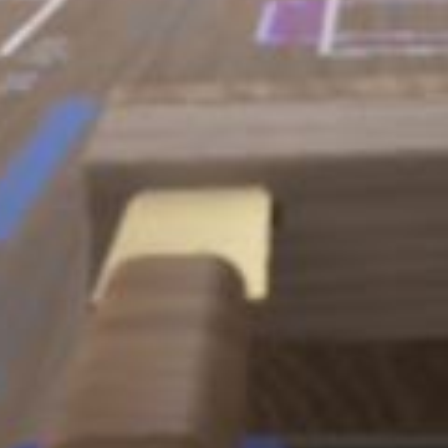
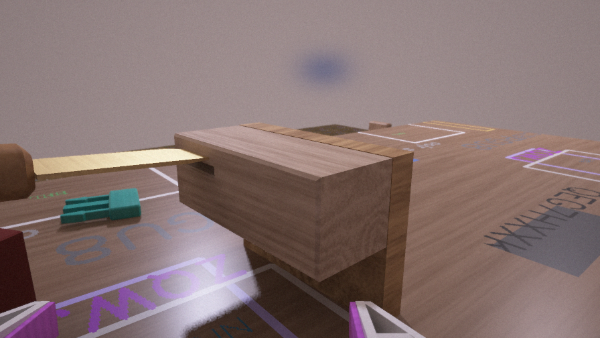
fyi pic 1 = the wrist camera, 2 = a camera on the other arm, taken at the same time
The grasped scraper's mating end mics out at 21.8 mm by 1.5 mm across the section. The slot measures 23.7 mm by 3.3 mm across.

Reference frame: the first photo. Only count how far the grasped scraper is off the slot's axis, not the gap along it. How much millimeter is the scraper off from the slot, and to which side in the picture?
1.1 mm to the left

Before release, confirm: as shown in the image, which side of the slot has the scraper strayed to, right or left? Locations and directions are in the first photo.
Left

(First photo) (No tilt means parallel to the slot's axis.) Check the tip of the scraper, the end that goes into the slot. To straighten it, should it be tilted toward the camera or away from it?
Toward the camera

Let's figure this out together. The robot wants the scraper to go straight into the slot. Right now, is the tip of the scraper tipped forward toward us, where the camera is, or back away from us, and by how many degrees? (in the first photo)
Back away from us, 4 degrees.

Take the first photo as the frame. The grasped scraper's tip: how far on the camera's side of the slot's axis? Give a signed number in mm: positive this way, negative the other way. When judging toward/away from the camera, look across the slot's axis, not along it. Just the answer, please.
4.5

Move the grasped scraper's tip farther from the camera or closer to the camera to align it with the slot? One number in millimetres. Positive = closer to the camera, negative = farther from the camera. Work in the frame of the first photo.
-4.5
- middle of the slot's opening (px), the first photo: (203, 219)
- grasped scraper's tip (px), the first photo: (202, 191)
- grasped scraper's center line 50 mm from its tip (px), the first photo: (179, 299)
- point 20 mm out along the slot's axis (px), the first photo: (194, 268)
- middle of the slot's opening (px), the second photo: (197, 165)
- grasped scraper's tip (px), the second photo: (196, 153)
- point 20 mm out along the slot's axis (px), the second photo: (145, 175)
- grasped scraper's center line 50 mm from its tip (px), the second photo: (39, 168)
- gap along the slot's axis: 0.3 mm
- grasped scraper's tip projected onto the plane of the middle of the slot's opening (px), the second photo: (196, 153)
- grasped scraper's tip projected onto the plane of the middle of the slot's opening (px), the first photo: (202, 191)
